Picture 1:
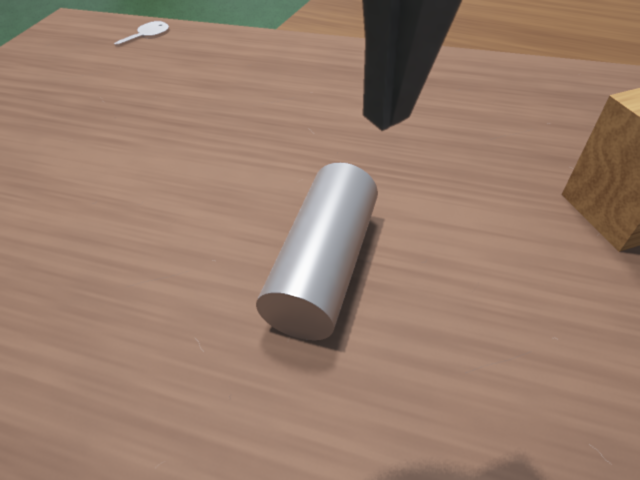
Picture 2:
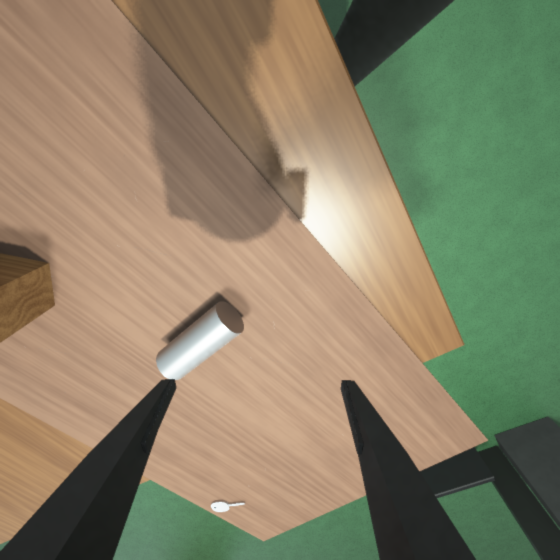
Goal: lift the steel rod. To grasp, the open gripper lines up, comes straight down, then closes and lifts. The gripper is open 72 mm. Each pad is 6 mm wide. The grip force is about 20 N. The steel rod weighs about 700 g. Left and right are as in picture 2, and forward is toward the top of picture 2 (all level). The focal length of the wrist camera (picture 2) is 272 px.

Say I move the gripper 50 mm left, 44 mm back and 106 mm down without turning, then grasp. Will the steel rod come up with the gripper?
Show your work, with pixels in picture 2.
Open fingertips: [168, 325] and [252, 325]
Their height above the table: 42 mm
Way in: clear.
Between the pads: nothing. They close 7 mm short of it.
Answer: No.

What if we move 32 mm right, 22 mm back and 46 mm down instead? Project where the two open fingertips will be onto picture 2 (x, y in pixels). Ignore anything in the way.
[258, 353] and [373, 353]

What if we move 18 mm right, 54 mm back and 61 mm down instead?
[242, 373] and [341, 373]
